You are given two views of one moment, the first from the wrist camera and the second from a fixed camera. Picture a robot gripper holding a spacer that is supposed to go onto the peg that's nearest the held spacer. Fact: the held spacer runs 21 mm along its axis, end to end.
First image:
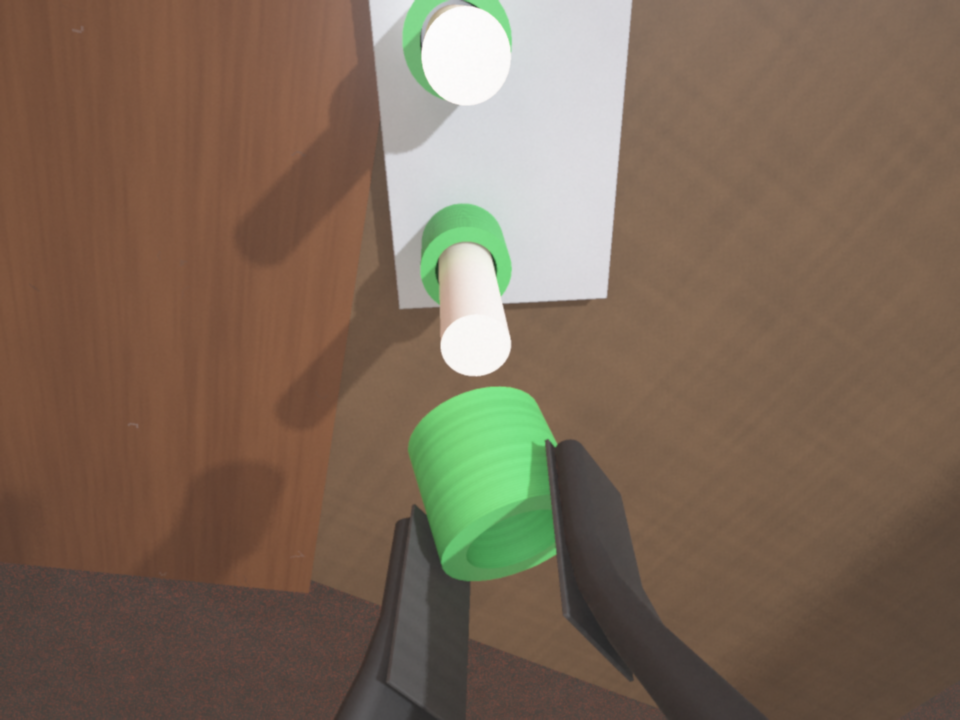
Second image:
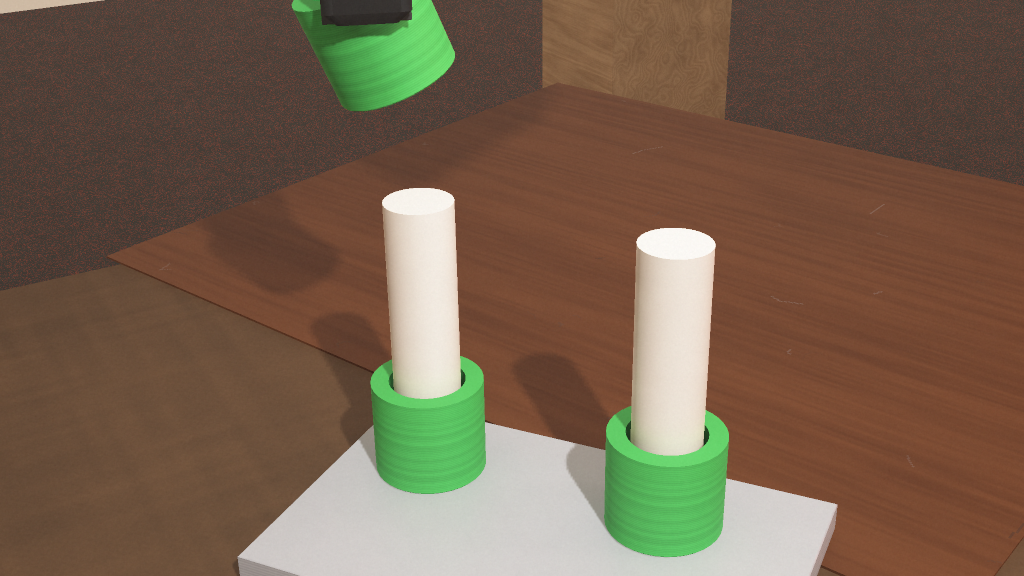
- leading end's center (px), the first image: (474, 432)
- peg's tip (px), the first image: (475, 346)
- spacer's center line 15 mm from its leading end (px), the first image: (504, 507)
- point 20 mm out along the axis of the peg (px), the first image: (483, 401)
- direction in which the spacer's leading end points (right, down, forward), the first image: [-0.31, -0.70, 0.65]
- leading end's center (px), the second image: (398, 79)
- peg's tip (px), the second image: (418, 201)
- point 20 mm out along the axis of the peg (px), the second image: (413, 101)
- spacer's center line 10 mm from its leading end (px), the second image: (376, 32)
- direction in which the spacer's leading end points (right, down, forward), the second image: [0.37, 0.78, 0.50]
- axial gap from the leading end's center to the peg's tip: 23.5 mm
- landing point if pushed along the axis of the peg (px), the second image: (404, 195)
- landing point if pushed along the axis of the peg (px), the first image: (467, 363)
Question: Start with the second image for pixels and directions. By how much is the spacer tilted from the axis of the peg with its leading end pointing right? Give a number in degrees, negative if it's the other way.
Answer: 21
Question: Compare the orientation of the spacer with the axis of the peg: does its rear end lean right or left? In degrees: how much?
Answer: 21° left
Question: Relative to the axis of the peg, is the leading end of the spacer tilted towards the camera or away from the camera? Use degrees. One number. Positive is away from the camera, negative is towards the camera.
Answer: 4
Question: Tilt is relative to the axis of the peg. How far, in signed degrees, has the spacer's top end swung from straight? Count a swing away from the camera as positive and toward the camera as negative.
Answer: -4°
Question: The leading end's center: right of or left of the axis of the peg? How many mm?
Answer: 2.5 mm left
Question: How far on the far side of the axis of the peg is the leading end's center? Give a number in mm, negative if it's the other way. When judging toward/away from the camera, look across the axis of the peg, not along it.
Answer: 3.5
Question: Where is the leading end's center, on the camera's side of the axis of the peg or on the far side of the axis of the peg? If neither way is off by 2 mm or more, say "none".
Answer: far side
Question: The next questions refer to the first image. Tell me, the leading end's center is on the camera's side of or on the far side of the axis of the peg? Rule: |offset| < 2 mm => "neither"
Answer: far side
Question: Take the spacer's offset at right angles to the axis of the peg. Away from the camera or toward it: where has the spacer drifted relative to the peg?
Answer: Away from it
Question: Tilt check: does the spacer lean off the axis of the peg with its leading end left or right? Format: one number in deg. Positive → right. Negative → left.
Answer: -13
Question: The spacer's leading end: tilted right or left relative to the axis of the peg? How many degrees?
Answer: 13° left
